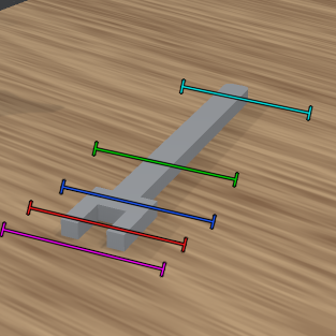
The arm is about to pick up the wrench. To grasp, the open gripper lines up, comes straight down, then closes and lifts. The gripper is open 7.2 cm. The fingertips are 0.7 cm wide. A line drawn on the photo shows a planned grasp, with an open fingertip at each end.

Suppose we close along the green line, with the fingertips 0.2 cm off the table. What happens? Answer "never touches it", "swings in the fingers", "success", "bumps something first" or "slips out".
success
